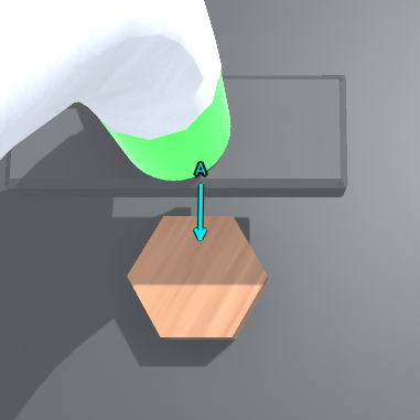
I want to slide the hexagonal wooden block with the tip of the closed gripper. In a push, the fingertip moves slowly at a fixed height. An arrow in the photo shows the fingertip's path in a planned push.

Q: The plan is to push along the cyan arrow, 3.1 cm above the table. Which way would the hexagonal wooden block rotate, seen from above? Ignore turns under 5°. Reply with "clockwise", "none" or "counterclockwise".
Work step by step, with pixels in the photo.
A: The push goes from (201, 184) to (200, 238).
In the photo, it goes mostly down.
The center of mass is at (201, 280).
The push's line passes through the center of mass.
Pushing down, through the center of mass, slides it with almost no turn.
Answer: none
